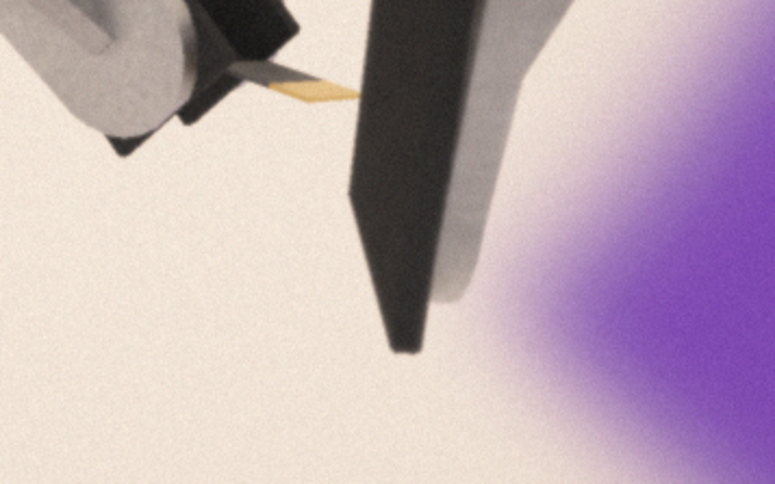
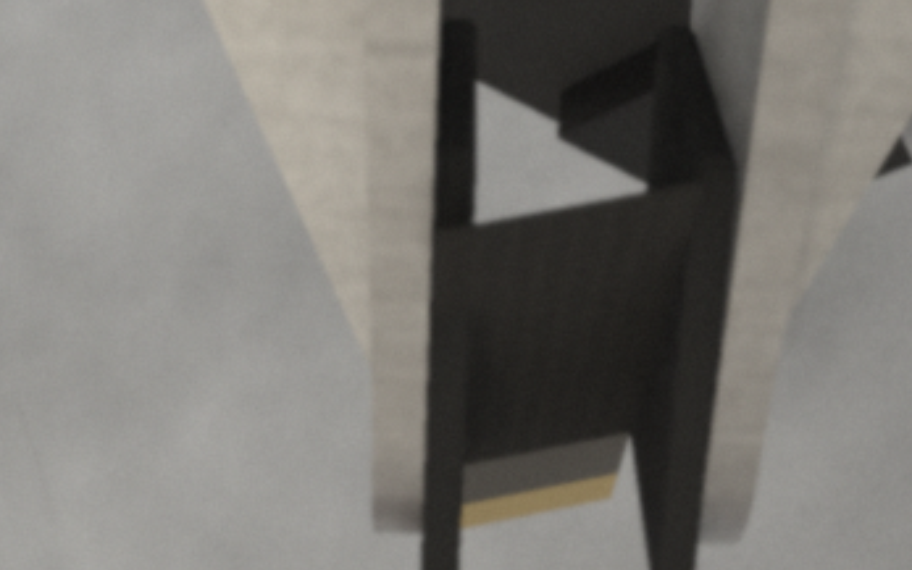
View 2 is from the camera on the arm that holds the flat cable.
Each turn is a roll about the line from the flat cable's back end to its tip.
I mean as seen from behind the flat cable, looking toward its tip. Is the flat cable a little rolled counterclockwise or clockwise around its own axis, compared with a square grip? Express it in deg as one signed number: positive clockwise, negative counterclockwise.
-14
